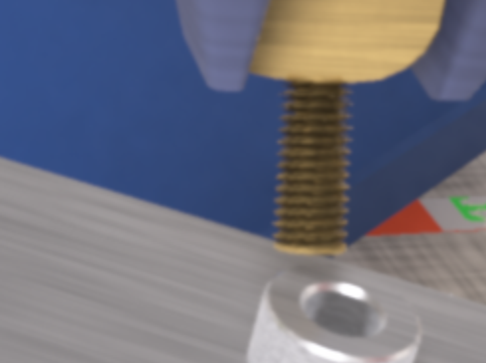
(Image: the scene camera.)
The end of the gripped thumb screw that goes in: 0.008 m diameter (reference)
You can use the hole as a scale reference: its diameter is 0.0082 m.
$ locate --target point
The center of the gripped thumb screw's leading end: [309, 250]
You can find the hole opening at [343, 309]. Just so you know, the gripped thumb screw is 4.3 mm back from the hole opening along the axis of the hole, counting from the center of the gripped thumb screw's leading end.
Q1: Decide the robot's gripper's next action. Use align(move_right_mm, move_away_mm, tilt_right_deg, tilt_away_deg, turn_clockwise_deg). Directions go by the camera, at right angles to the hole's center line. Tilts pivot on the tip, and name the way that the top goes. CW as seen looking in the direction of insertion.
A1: align(5.1, -2.7, 13, -26, 0)

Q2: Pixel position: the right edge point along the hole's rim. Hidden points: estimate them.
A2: [380, 321]

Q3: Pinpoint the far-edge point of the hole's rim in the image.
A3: [348, 289]

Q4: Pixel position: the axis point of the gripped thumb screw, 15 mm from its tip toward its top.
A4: [315, 111]

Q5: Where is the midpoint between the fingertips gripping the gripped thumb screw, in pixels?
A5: [323, 71]

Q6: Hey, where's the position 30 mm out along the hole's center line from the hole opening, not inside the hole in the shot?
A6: [414, 71]

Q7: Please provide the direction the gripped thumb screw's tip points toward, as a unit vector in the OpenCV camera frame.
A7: [-0.04, 1.00, 0.04]

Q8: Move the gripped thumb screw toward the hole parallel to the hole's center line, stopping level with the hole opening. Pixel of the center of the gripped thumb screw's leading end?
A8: [300, 282]
